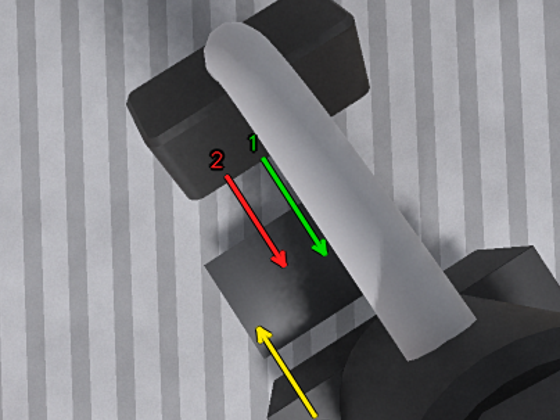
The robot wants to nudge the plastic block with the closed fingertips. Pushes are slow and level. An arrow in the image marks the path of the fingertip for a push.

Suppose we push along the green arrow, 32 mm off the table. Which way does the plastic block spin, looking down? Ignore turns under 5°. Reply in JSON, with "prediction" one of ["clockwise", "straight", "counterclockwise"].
{"prediction": "clockwise"}
